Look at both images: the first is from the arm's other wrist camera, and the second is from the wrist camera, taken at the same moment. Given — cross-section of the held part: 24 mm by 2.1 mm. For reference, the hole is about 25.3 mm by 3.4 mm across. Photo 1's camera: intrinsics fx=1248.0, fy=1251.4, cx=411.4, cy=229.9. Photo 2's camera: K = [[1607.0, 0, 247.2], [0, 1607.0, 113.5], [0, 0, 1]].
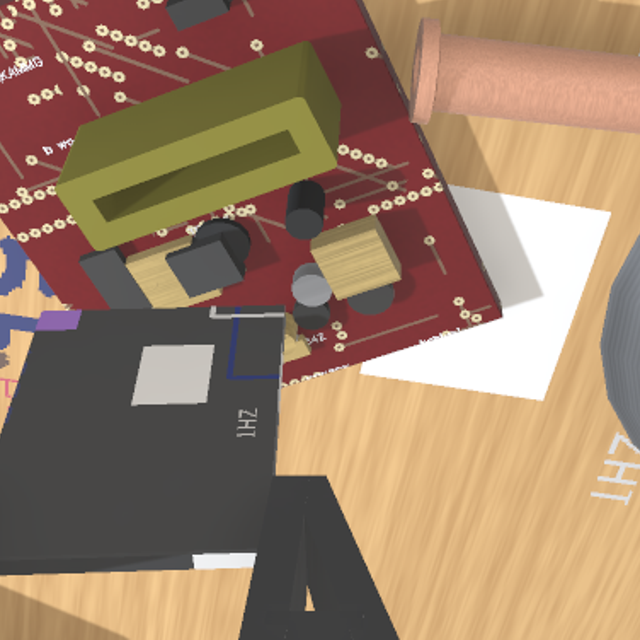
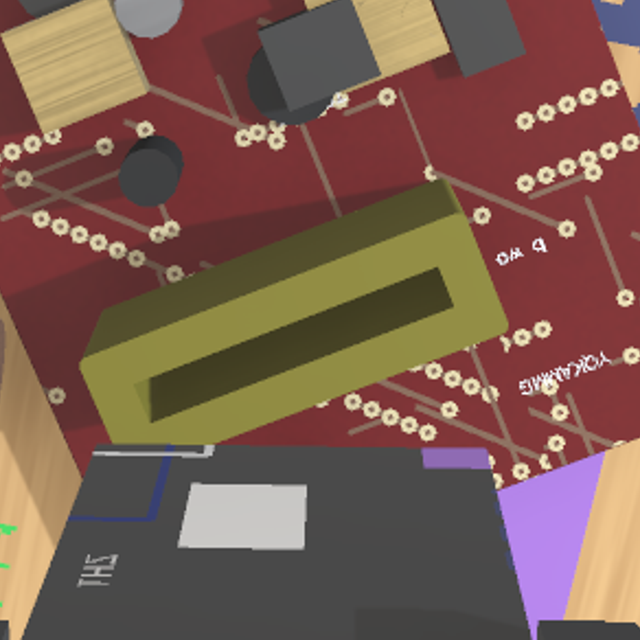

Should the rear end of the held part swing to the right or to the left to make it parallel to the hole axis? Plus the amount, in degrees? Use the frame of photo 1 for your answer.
left, 1 deg
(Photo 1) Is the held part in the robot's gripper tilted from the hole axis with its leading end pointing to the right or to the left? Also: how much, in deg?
left, 1 deg
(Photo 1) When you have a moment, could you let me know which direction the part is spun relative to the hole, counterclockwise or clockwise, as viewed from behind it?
Clockwise
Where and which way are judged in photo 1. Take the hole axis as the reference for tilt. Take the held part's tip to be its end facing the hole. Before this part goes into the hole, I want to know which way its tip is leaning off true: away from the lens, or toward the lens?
Away from the lens
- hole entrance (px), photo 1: (195, 177)
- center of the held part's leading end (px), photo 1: (164, 315)
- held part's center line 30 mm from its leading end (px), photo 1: (118, 545)
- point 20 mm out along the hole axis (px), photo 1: (170, 282)
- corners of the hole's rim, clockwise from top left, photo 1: (92, 200), (288, 129), (300, 153), (106, 222)
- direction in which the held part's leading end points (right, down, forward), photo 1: [-0.04, -0.55, 0.83]
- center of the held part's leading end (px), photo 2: (290, 460)
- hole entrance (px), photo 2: (292, 345)
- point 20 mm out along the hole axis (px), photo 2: (292, 437)
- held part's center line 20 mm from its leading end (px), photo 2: (279, 618)
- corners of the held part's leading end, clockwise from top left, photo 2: (97, 442), (486, 447), (485, 479), (98, 474)
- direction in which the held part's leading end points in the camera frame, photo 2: [0.05, -0.18, 0.98]
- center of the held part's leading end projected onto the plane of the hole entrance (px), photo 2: (291, 341)
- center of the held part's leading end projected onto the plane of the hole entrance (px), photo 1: (196, 179)
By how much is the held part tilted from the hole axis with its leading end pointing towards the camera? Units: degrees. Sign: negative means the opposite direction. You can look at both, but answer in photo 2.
1
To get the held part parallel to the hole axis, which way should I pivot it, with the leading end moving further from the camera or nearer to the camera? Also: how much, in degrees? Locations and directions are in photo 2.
further, 1 deg
